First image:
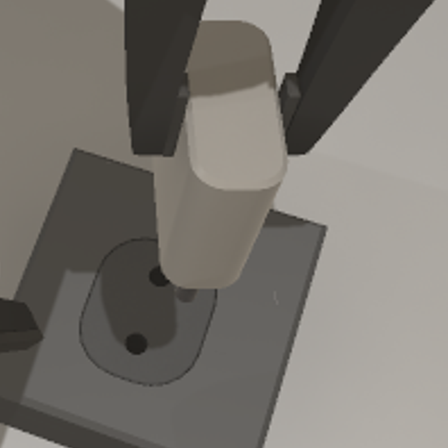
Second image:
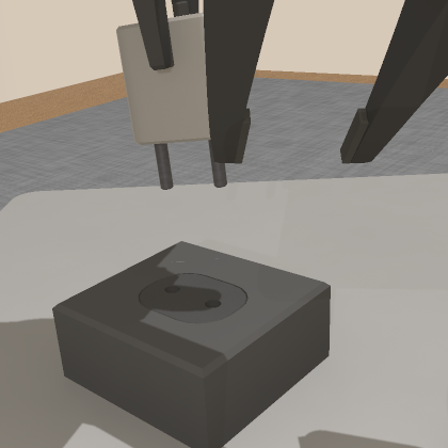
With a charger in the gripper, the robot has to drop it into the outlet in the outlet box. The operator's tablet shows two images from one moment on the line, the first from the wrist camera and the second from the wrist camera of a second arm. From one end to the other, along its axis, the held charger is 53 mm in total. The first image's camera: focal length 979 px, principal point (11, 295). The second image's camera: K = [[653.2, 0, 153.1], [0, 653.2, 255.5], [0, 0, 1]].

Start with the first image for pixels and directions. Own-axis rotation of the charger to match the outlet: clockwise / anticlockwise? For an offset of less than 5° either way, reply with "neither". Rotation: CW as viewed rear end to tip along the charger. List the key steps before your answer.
Across its tip, its midline runs from (172, 254) to (191, 254)
Matched to the outlet, that would run from (172, 250) to (191, 257)
So it's rolled about 21° anticlockwise
Final answer: clockwise
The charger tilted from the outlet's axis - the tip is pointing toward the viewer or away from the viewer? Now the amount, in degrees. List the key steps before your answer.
If it were straight, the charger would be seen about 25° from end-on
It's seen about 30° from end-on
Its rear end leans 30 - 25 = 5° away from the viewer, so its tip points toward the viewer
Final answer: toward, 5°
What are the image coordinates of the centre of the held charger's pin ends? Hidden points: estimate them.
(181, 254)
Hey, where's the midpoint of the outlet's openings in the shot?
(148, 309)
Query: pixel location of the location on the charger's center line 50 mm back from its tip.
(229, 109)
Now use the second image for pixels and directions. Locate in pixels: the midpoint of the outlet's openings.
(192, 296)
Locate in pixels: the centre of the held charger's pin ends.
(193, 187)
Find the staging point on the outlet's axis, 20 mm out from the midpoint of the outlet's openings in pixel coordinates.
(188, 244)
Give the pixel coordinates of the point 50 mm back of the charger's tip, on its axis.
(171, 28)
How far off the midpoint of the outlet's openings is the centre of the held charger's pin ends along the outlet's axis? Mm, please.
39.2 mm
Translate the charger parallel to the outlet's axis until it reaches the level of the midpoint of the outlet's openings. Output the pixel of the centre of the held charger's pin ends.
(201, 292)
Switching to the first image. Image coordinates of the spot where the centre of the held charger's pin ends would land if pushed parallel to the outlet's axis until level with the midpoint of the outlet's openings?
(163, 317)
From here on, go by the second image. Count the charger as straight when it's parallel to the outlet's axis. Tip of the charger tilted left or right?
Right
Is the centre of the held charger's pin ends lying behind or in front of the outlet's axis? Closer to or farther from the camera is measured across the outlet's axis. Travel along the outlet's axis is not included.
behind
